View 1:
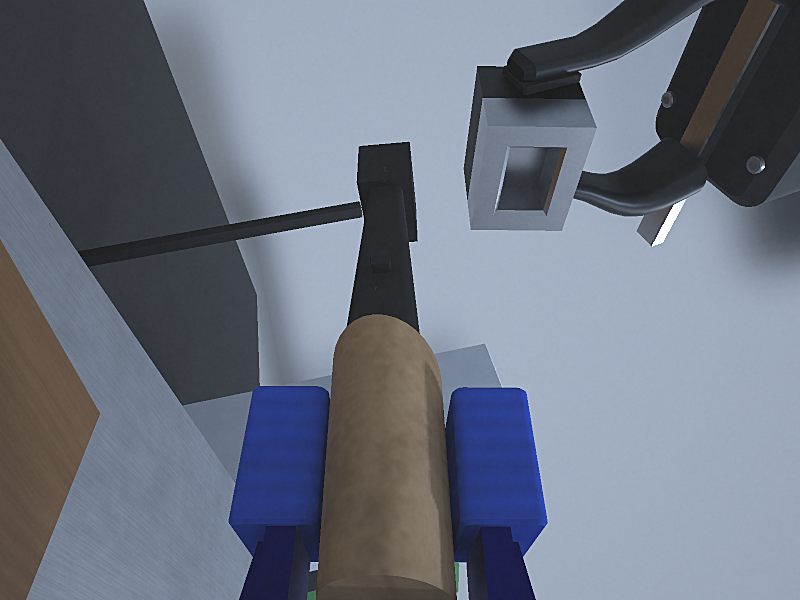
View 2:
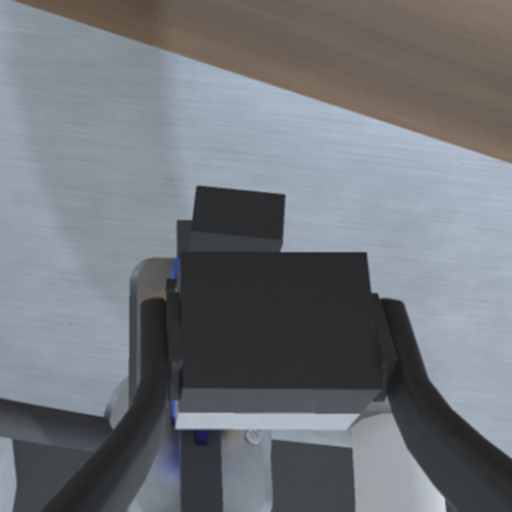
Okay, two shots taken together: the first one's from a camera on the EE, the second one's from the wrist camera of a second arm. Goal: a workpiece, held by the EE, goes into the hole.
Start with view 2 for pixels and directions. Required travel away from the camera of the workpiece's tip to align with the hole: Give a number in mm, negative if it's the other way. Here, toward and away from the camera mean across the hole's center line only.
-29

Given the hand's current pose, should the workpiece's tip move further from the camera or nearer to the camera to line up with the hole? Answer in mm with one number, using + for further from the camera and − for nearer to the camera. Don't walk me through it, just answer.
-29

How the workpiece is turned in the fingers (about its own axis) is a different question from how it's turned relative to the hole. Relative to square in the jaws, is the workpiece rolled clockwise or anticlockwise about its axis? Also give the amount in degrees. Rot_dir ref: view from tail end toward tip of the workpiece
7° anticlockwise

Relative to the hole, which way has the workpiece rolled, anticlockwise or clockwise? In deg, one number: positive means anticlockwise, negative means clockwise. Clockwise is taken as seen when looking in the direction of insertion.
7

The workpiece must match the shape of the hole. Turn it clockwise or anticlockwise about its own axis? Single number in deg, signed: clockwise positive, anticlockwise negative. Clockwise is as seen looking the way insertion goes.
7
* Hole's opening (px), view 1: [528, 183]
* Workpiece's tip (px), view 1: [388, 175]
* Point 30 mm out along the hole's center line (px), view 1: [551, 284]
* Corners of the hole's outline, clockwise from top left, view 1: [510, 149], [562, 150], [543, 213], [497, 212]
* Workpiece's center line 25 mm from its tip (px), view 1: [389, 257]
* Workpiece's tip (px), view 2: [239, 212]
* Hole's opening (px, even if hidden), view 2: [257, 367]
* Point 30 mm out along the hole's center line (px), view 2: [238, 412]
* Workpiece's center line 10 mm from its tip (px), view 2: [233, 236]
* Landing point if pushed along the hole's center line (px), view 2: [239, 211]
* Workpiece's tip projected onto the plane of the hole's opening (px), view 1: [388, 174]

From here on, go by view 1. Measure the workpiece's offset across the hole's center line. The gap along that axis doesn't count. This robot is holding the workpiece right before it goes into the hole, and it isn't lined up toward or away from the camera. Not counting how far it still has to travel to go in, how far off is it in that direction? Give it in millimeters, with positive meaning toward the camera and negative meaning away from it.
+8 mm

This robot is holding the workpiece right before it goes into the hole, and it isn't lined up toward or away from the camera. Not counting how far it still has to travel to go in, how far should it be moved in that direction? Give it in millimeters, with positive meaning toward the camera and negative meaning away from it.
-8 mm
